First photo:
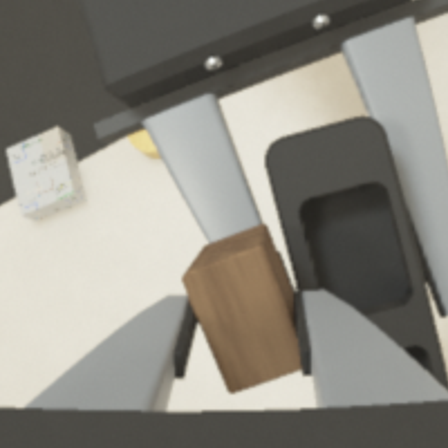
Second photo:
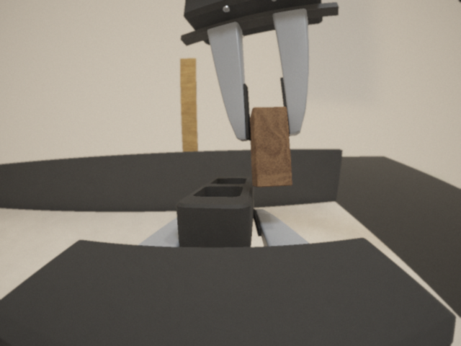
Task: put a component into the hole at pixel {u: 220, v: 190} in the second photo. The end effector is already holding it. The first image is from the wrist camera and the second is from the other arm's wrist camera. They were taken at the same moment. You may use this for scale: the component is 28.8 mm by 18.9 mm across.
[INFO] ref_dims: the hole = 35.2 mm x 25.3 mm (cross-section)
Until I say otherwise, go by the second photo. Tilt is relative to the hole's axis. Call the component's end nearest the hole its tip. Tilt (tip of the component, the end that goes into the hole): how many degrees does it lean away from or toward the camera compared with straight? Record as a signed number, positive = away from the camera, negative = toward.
-7°
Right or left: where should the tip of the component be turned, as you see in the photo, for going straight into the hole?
left
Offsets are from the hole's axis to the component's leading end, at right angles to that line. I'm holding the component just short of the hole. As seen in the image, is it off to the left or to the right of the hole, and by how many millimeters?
To the right, 29.0 mm
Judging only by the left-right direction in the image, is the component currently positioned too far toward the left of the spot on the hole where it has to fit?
No
